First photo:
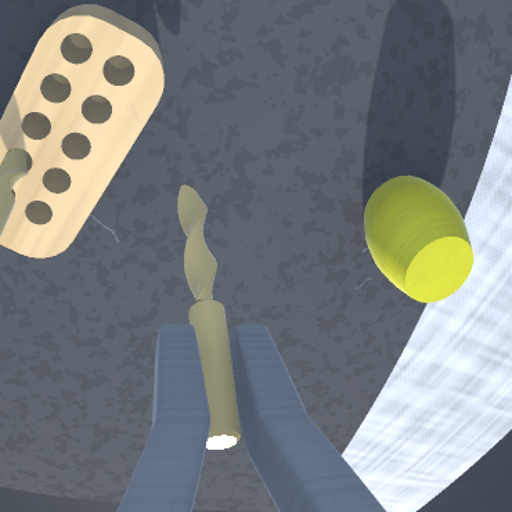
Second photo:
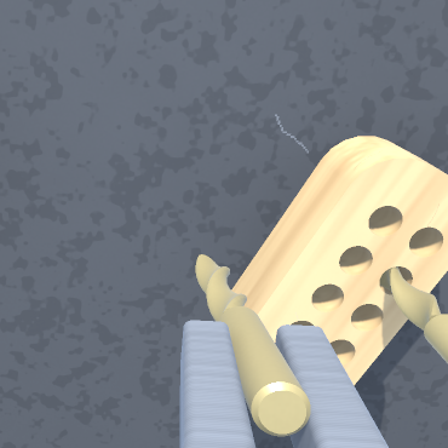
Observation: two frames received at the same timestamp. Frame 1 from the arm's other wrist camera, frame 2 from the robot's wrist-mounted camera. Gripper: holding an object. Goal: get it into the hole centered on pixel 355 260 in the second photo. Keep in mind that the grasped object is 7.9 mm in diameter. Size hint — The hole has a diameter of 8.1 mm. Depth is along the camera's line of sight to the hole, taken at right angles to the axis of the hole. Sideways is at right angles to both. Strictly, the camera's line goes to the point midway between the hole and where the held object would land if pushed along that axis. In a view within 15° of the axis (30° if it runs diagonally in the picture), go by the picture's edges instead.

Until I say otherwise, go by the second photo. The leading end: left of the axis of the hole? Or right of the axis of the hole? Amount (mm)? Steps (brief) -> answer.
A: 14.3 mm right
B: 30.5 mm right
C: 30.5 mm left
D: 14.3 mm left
Leading end at (209,267), hole at (355,260)
Gap along the axis ≈ 4.1 mm
Pushed straight in, it lands at (206,259)
Its miss has a component of 125.3 px left
Scale that way ≈ 4.11 px/mm
Offset = 125.3 / 4.11 = 30.5 mm
=> C

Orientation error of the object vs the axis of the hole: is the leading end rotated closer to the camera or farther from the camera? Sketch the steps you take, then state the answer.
If it were straight, the object would be seen about 29° from end-on
It's seen about 17° from end-on
Its back end leans 29 - 17 = 12° closer to the camera, so its leading end points farther from the camera
=> Farther
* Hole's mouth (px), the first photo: (56,180)
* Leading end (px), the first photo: (190,194)
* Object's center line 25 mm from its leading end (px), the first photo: (200,261)
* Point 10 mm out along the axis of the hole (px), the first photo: (51,197)
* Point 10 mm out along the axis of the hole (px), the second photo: (373,279)
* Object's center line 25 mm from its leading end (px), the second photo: (226,300)
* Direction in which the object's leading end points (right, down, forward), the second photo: [0.09, -0.14, 0.99]
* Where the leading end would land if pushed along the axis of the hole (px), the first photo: (189,187)

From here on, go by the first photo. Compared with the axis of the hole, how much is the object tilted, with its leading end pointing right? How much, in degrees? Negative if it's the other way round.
-4
